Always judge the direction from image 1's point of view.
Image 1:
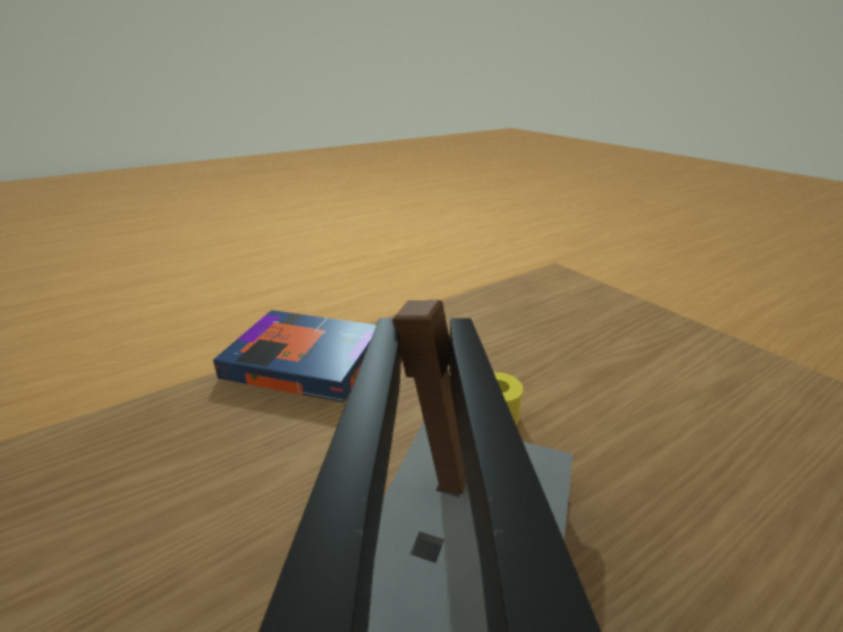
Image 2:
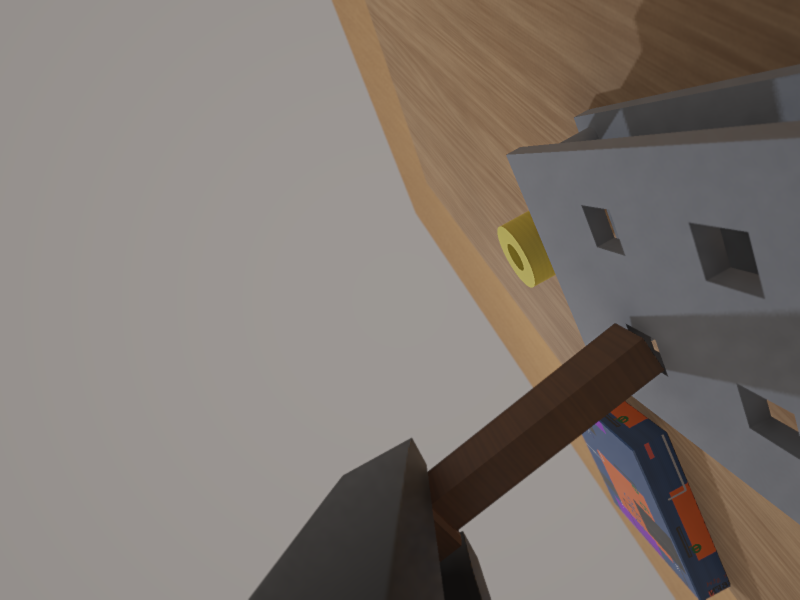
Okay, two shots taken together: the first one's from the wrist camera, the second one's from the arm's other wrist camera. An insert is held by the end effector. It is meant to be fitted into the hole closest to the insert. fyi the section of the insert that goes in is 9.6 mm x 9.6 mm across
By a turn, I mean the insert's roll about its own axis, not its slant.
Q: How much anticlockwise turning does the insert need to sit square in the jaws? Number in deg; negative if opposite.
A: +20
